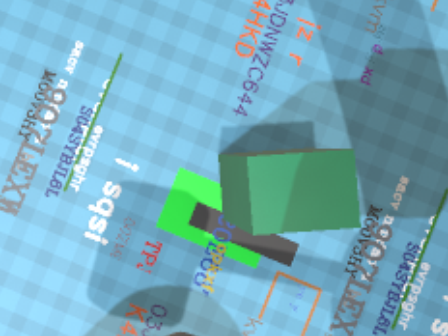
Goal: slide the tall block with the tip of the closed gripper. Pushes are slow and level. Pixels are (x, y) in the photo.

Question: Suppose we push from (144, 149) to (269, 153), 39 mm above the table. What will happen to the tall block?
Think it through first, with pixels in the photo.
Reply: In the photo, it goes mostly right.
The center of mass is at (282, 187). Projected to the push's height, it's at (287, 188).
The push's line passes above the center of mass.
Pushing right, above the center of mass, turns it clockwise.
Answer: It slides, and turns clockwise by about 20° (seen from above).
